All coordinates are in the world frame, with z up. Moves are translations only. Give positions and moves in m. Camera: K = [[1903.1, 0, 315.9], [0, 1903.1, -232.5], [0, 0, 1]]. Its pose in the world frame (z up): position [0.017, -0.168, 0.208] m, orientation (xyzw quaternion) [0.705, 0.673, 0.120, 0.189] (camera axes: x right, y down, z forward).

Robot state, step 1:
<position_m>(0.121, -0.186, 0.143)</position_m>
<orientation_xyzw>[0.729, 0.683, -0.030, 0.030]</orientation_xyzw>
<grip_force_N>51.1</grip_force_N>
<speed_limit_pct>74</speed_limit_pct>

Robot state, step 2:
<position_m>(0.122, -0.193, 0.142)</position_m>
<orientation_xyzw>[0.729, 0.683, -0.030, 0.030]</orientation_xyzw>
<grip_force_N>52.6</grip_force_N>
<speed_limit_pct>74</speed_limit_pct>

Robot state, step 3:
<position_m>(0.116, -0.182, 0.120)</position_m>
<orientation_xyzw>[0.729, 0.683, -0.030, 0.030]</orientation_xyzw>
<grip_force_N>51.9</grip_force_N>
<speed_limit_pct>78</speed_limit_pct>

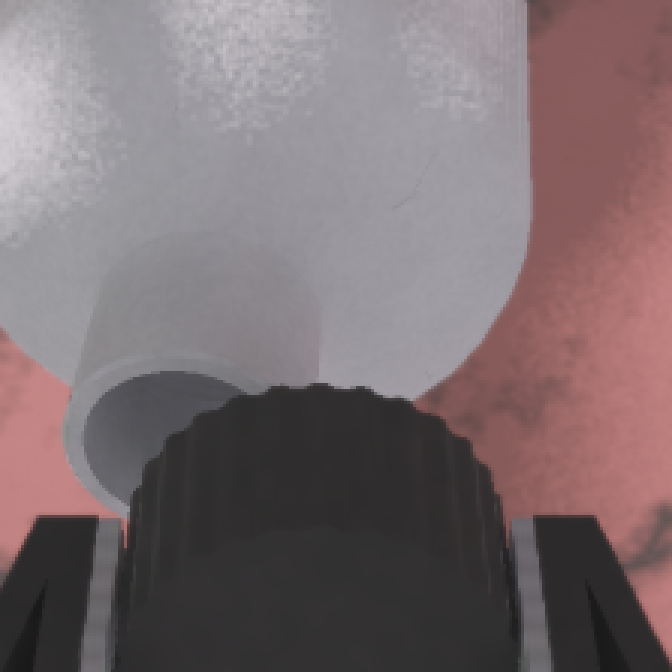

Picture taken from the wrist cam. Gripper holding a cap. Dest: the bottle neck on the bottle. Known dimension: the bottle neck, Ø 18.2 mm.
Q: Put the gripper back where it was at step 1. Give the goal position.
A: (0.121, -0.186, 0.143)
